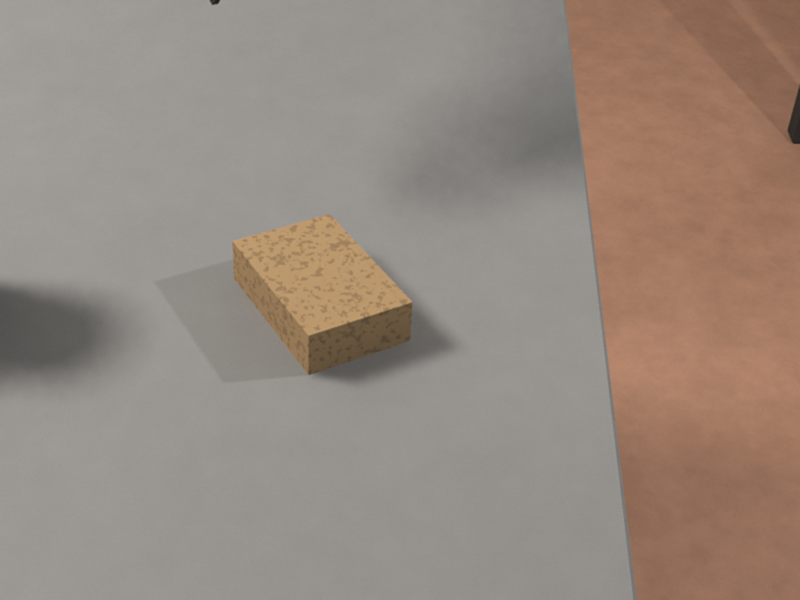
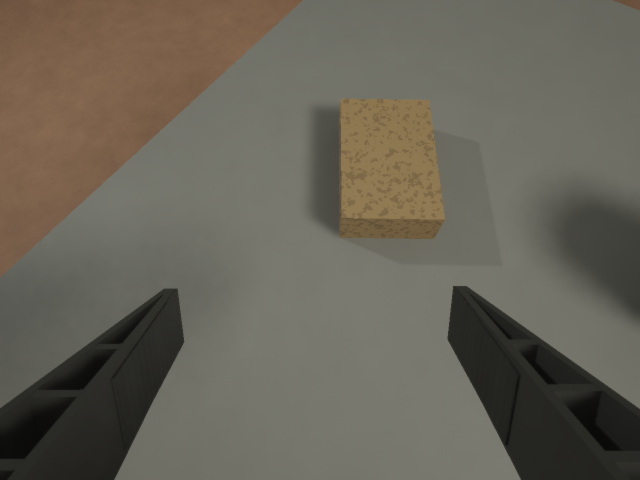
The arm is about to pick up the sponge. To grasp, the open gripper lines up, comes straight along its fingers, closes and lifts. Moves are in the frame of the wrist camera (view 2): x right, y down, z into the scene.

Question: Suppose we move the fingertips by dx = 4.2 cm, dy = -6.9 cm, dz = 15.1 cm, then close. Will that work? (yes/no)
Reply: yes
